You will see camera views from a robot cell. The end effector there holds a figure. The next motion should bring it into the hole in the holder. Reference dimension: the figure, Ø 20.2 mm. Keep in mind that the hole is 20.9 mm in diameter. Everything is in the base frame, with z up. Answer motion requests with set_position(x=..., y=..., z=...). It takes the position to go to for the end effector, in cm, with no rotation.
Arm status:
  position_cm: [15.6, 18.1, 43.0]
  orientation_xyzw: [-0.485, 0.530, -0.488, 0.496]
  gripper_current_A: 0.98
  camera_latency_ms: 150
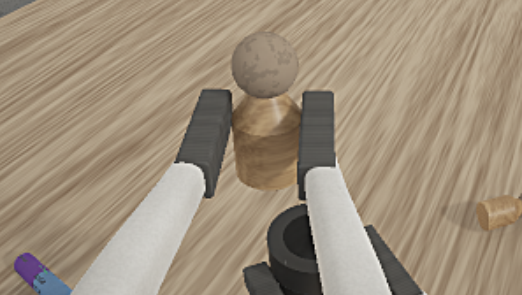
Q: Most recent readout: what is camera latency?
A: 150 ms
